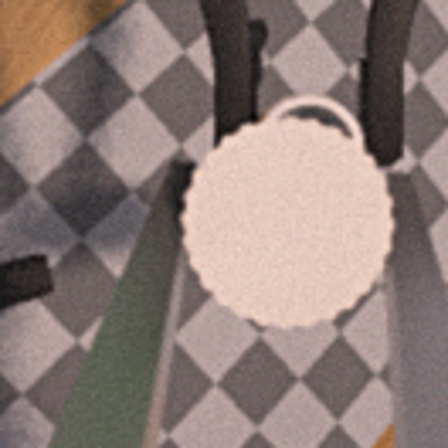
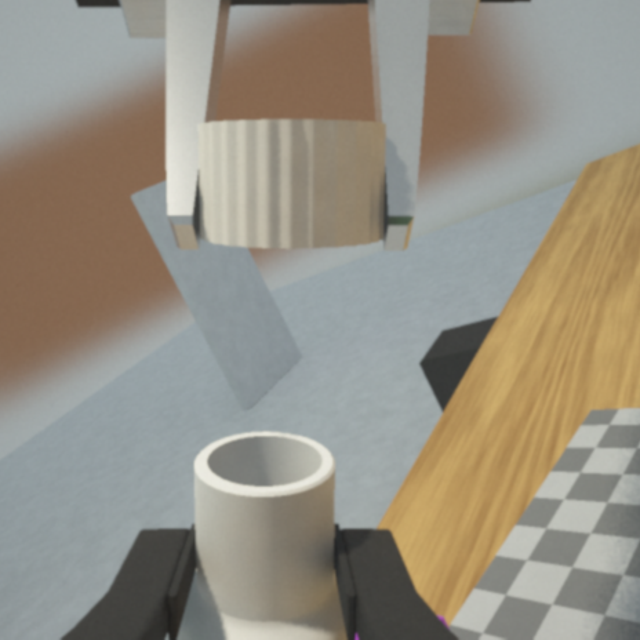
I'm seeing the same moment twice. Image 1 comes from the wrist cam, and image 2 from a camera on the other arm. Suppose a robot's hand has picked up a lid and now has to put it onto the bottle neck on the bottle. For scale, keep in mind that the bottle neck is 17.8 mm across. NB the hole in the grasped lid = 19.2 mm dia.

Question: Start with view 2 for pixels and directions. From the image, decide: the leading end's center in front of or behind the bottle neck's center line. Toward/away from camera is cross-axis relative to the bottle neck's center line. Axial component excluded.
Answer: behind
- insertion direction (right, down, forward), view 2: [0.00, 0.99, 0.16]
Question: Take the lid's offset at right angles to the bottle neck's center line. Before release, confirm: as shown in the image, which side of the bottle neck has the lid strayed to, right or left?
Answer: Right
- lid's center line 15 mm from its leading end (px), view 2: (291, 125)
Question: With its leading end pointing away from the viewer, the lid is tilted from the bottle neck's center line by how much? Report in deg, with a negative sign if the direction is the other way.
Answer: 0.0
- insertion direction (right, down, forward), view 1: [-0.02, 0.07, 1.00]
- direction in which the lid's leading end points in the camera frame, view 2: [0.00, 0.99, 0.16]
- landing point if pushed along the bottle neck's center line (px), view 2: (291, 423)
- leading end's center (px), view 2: (291, 236)
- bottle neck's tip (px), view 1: (309, 148)
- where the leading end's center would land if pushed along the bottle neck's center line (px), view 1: (288, 220)
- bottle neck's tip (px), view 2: (264, 459)
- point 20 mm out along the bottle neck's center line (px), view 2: (264, 304)
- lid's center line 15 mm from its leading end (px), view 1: (288, 221)
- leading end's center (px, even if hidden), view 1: (288, 221)
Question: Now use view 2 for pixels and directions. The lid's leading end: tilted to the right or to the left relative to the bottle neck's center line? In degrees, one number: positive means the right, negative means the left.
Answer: 0.0
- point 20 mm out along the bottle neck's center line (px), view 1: (313, 138)
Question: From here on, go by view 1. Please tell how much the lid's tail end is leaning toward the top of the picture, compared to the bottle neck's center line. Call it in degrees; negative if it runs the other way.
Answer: 0.0
